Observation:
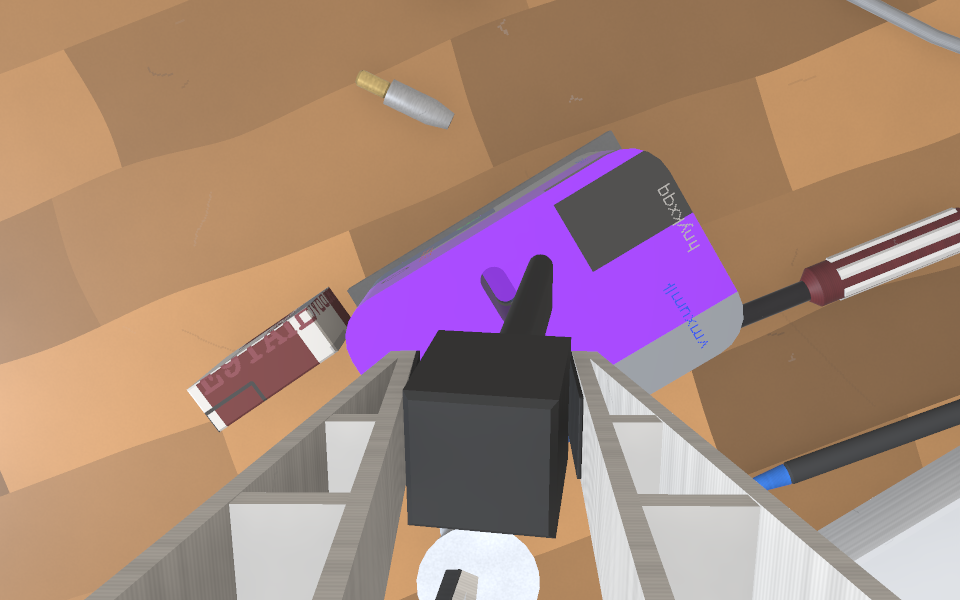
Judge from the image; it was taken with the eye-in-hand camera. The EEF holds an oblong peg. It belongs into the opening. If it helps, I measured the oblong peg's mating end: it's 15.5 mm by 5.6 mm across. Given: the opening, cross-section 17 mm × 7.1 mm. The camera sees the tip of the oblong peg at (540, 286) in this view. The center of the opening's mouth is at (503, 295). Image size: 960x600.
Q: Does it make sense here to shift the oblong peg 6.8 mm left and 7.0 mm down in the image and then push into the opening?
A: No. Tilt the oblong peg's back end 11.0° right and 10.1° up in the image, pivoting on its leading end. Roll it 31.4° counterclockwise, as seen from its back end. Then make that move, and guide it straight in.
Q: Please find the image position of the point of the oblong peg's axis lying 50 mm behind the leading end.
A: (510, 374)
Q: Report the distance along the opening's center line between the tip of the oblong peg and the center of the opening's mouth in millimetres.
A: Can't tell exactly from nearly end-on: about 28 to 52 mm. A side view would settle it.
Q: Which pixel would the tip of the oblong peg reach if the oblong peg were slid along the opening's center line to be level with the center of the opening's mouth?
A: (529, 269)
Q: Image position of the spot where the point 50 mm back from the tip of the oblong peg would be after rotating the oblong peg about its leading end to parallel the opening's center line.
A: (566, 326)
